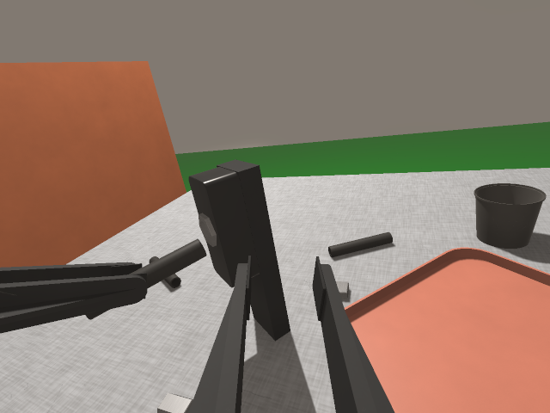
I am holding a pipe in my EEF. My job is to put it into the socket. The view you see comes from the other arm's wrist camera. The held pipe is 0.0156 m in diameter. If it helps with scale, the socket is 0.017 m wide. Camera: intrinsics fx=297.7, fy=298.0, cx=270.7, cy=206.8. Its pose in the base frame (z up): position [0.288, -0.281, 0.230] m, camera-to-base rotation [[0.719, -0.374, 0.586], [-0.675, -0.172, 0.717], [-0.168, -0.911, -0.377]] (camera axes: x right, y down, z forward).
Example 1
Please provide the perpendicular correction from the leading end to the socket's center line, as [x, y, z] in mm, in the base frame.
[1.5, 8.4, 8.5]
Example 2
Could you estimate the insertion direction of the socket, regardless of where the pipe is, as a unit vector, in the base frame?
[0.99, -0.17, 0.00]
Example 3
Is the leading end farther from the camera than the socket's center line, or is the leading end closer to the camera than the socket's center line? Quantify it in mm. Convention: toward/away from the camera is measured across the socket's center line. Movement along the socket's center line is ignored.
Can't tell exactly from this view: somewhere between 11.0 mm closer and 3.0 mm farther. A closer look or another angle would help.
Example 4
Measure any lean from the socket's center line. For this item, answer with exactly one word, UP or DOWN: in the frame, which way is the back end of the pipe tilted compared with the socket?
DOWN
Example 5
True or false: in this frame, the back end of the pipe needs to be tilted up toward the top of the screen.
True
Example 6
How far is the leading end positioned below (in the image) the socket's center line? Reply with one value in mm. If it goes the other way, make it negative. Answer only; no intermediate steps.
11.4
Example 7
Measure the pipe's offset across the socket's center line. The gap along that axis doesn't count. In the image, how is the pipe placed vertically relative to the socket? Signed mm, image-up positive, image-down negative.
-11.4 mm
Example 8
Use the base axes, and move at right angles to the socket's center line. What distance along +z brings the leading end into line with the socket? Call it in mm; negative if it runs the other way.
8.5
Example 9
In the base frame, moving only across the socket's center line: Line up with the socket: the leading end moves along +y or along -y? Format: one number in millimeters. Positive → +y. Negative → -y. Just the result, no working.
8.4
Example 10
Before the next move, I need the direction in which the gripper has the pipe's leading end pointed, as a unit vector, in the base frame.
[0.98, -0.17, 0.09]
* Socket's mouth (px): (205, 230)
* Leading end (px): (201, 247)
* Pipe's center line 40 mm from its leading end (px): (153, 273)
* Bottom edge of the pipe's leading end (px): (206, 256)
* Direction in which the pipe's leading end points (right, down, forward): [0.80, -0.42, 0.42]
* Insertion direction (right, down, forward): [0.82, -0.34, 0.45]
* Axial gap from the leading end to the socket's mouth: 8.7 mm
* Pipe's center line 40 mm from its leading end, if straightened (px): (151, 269)
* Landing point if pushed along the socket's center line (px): (211, 243)
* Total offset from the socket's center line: 12.1 mm
